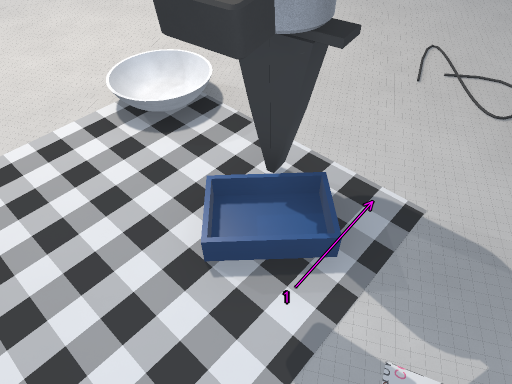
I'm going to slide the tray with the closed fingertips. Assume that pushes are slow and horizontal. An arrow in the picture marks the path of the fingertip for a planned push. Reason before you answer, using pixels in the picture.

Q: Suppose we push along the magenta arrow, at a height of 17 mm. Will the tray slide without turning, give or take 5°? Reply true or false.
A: Center of mass: [268, 217]
Path: [295, 286] to [372, 201]
Looking along the push, its line passes 54 mm right of the center of mass.
Pushing on the right turns it counterclockwise.
Answer: false
